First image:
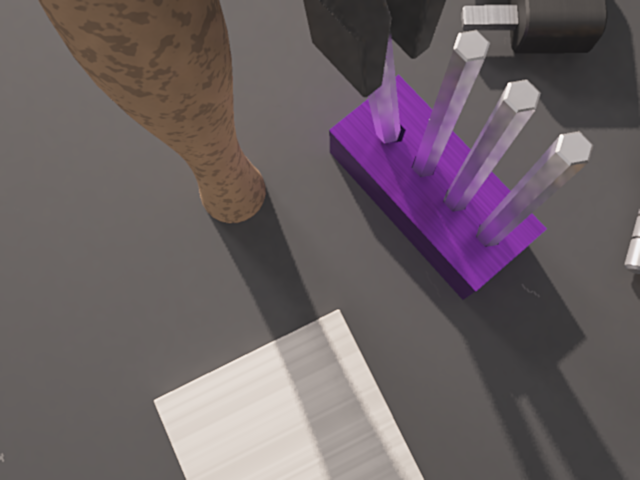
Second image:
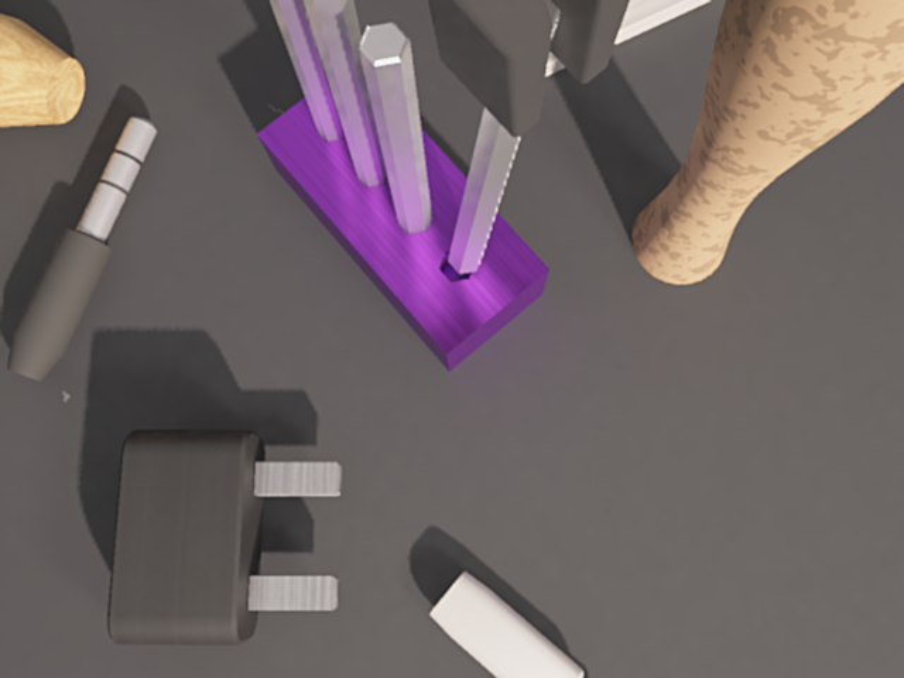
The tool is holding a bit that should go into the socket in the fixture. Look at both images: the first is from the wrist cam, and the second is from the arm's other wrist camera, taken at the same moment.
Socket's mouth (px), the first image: (393, 132)
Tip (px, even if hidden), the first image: (388, 132)
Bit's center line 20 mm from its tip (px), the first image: (384, 111)
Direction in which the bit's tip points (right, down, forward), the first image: [0.15, 0.12, 0.98]
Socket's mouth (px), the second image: (457, 265)
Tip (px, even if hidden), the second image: (464, 259)
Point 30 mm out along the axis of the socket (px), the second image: (454, 212)
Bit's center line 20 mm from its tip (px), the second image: (477, 213)
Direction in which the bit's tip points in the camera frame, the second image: [-0.10, 0.33, 0.94]
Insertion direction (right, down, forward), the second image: [0.02, 0.23, 0.97]
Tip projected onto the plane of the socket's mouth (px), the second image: (464, 262)
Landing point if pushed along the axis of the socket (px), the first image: (387, 134)

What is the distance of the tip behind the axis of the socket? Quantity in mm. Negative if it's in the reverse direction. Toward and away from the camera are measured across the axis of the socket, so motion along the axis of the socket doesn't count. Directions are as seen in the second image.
0.7

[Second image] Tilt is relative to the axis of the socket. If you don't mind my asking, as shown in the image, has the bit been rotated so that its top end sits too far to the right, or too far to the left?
Its top end sits 7° too far to the right.

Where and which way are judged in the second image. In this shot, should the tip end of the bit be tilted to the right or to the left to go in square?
It should be tilted to the right.

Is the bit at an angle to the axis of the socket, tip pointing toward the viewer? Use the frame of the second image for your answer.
Yes

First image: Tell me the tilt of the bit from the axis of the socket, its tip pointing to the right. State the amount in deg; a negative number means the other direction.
6

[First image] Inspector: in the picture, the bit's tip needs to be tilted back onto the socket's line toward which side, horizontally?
Left
